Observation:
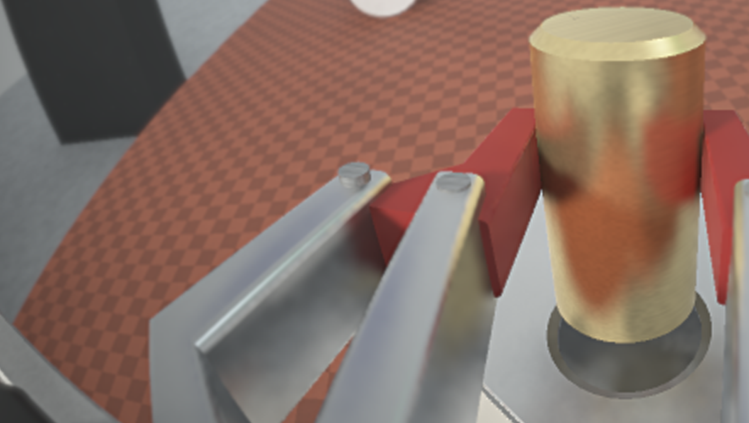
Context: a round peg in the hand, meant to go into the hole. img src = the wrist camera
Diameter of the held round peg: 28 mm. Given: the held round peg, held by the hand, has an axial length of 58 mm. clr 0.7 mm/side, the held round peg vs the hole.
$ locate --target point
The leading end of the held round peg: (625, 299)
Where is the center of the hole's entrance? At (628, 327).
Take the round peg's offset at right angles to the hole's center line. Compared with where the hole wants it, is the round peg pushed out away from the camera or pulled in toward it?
Pushed out
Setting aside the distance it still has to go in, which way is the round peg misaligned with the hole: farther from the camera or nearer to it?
Farther
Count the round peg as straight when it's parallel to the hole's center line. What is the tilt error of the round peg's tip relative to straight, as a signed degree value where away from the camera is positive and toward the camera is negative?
-10.4°
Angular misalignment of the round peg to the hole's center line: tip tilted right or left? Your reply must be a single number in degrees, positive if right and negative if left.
-5.7
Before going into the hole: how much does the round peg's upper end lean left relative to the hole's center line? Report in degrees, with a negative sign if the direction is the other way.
-5.7
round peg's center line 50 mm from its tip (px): (618, 68)
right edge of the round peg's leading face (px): (683, 293)
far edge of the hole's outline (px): (618, 274)
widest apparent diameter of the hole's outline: 146 px
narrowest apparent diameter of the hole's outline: 116 px
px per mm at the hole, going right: 5.0
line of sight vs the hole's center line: 32.7°
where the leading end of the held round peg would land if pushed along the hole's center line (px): (627, 309)
